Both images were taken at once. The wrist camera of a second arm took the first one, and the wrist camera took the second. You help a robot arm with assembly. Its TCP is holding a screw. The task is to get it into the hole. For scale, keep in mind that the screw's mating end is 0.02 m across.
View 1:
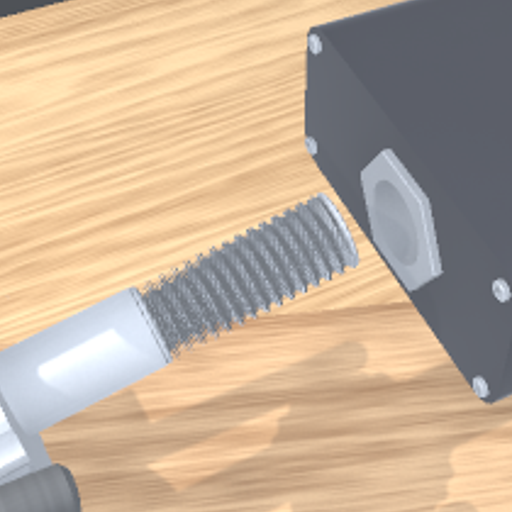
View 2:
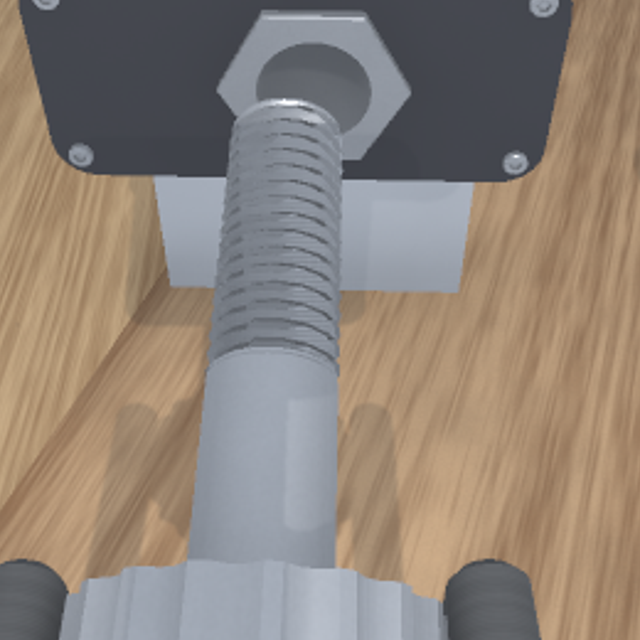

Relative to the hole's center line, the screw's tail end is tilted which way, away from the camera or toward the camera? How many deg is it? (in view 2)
Away, 12 degrees
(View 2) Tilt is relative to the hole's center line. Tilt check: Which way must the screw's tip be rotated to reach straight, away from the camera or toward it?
The tip must be rotated 12° away from the camera.
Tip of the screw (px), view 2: (287, 134)
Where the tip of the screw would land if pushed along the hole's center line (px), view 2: (290, 94)
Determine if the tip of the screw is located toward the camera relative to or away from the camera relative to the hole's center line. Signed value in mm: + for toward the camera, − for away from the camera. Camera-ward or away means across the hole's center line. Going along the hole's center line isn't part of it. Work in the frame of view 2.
-0.6
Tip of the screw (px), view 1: (340, 228)
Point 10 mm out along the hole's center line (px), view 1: (357, 236)
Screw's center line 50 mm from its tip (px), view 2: (271, 391)
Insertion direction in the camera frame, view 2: [0.03, -0.69, 0.72]
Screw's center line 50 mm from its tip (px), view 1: (143, 328)
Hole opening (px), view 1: (395, 223)
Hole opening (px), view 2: (313, 93)
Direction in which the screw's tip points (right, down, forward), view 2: [0.03, -0.83, 0.56]
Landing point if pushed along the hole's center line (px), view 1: (386, 211)
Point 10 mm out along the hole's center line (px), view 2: (311, 125)
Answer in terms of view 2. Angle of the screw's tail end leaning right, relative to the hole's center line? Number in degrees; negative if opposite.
1
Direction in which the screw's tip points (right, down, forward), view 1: [0.86, -0.44, 0.24]
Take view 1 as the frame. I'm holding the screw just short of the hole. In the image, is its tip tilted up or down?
Up
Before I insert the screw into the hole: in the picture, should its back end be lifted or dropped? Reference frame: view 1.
Lifted
